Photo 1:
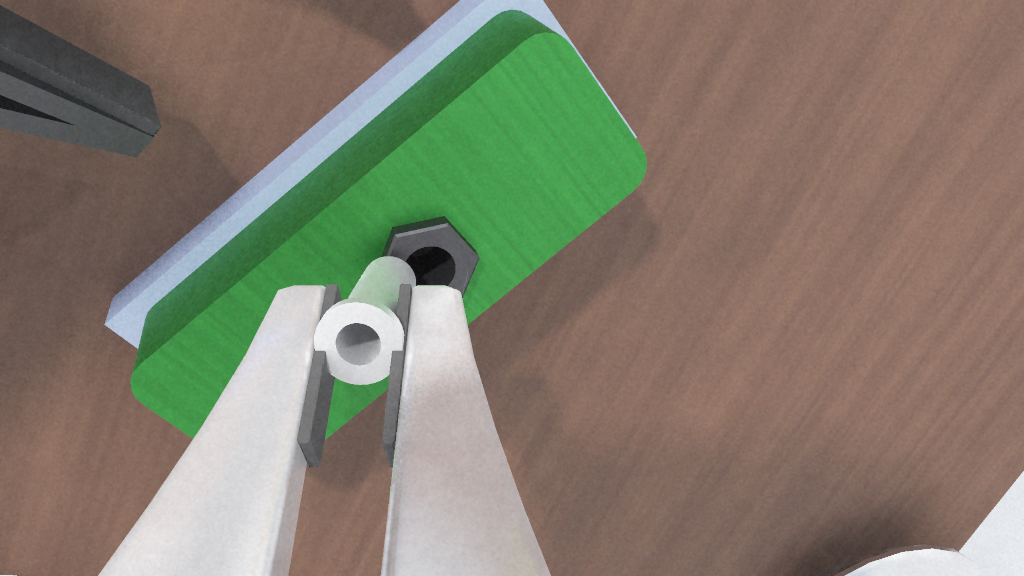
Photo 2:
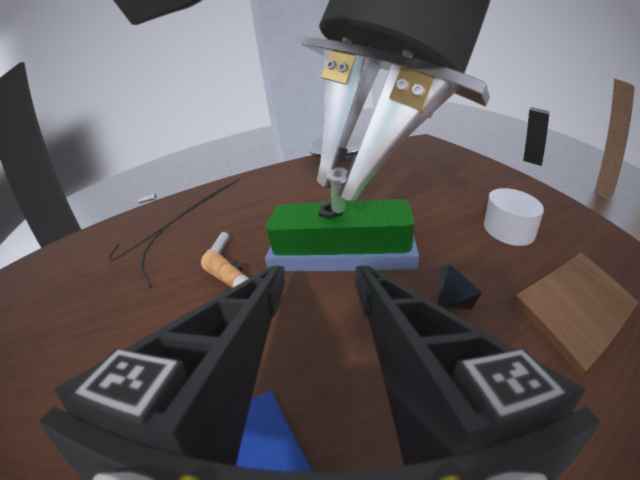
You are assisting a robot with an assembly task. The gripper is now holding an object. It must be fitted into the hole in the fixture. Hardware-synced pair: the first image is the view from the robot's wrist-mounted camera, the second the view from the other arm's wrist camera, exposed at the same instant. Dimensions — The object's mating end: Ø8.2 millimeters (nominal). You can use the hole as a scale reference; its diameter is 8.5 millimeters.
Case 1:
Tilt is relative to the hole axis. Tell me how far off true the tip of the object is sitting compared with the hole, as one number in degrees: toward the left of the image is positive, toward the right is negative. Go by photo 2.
3°
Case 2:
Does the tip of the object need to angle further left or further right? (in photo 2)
Further right
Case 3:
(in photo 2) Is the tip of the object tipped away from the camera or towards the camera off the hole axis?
Away
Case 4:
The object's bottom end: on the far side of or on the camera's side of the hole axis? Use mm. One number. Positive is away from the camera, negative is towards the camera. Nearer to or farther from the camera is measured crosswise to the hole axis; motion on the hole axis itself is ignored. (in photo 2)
-4.6
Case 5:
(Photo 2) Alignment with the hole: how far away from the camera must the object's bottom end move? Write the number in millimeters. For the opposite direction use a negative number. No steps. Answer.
+4.6
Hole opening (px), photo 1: (429, 270)
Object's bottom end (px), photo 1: (389, 281)
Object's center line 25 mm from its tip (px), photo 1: (359, 341)
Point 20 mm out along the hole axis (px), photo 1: (454, 334)
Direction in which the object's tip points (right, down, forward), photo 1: [0.00, -0.31, 0.95]
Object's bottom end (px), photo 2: (338, 207)
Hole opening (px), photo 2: (330, 207)
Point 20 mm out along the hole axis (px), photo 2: (326, 177)
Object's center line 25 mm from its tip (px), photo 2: (338, 175)
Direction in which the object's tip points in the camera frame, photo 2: [0.06, 0.60, 0.80]
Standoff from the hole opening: 2.0 mm
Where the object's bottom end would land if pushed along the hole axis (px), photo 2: (338, 210)
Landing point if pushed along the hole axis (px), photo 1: (387, 275)
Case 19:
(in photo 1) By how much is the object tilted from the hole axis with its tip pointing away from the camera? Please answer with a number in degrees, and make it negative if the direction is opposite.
+14
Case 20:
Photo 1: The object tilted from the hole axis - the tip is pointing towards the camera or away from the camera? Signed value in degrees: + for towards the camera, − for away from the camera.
-14
